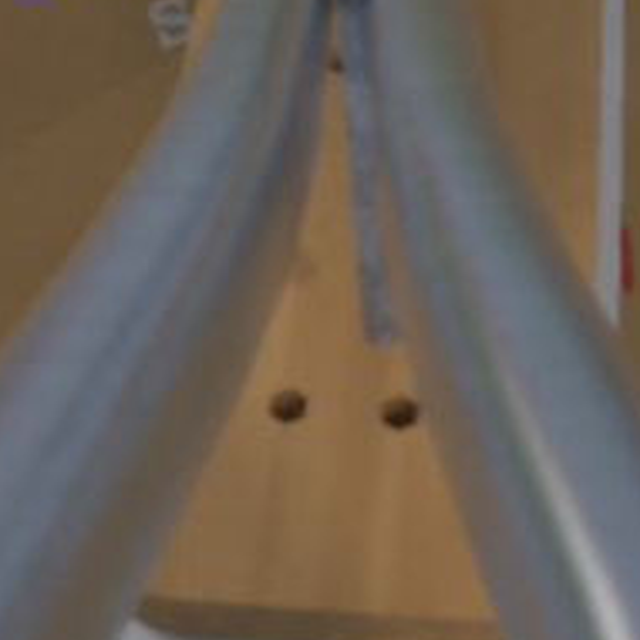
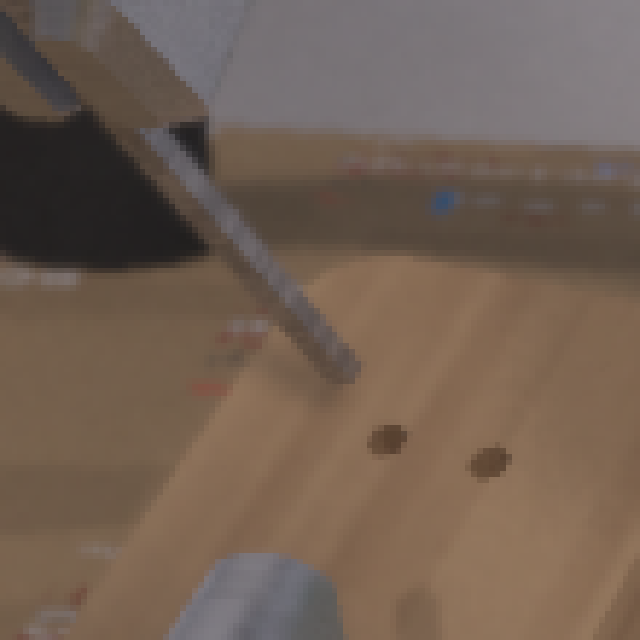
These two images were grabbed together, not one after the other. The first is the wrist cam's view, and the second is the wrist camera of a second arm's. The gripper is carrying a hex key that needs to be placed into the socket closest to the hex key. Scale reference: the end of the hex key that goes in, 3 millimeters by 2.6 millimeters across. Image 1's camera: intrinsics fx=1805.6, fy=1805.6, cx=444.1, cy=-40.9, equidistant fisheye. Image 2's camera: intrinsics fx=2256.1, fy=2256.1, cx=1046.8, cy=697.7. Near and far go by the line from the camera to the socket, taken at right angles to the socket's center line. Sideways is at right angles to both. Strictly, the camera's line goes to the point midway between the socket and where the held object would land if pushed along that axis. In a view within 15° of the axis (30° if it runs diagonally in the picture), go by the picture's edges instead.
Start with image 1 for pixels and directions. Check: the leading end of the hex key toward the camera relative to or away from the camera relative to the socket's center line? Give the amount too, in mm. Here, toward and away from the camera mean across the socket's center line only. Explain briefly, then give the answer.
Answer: Image 1: tip at x=382, y=335, socket at x=399, y=412
Image 2: tip at x=343, y=370, socket at x=387, y=440
Let g be the gap along the axis, d the offset away from image 1's camera, and s the offset to the right in image 1
s ≈ -0.7 mm
In image 1 it looks 5.8 mm out along the axis: 0.52 g + 0.85 d = 5.8
In image 2 it looks 5.6 mm out along the axis: 0.71 g - 0.54 d + 0.45 s = 5.6
Solving: g = 9.2 mm, d = 1.2 mm
Final answer: 1.2 mm away
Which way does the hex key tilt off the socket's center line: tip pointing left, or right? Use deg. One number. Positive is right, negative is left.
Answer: -1
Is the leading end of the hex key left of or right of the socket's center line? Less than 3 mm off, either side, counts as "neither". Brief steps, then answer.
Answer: Tip at x=382, y=335, socket at x=399, y=412
Gap along the axis ≈ 9.2 mm
Pushed straight in, it lands at x=389, y=400
Its miss has a component of 8.5 px left
Scale that way ≈ 13.0 px/mm
Offset = 8.5 / 13.0 = 0.7 mm
Final answer: neither
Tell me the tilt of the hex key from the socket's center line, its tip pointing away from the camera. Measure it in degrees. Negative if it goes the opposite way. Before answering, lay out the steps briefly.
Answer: Tip at x=382, y=335
20 mm back along its center line: x=368, y=125
If it were straight, that would be at x=365, y=163
The difference has a component of 40.3 px away from the camera
At about 11.73 px/mm, that's 40.3 / 11.73 = 3.4 mm
Its tail end leans asin(3.4 / 20) = 10° that way, so its tip points toward the camera
Final answer: -10
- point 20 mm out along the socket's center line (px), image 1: x=384, y=261
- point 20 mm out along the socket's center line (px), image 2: x=279, y=248
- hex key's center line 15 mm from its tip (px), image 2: x=239, y=248
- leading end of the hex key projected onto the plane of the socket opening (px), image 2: x=390, y=453
